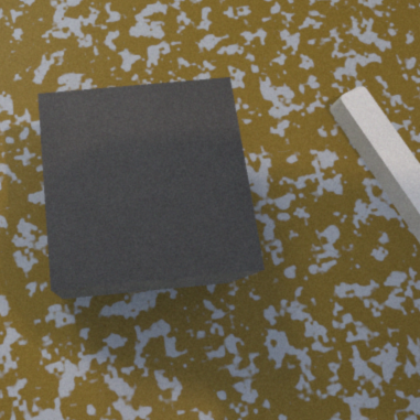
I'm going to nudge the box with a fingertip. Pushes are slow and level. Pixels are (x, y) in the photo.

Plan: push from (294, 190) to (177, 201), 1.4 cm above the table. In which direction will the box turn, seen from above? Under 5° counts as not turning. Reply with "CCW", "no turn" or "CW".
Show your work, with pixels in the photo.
In the photo, it goes mostly left.
The center of mass is at (140, 195). Projected to the push's height, it's at (138, 204).
The push's line passes through the center of mass.
Pushing left, through the center of mass, slides it with almost no turn.
Answer: no turn
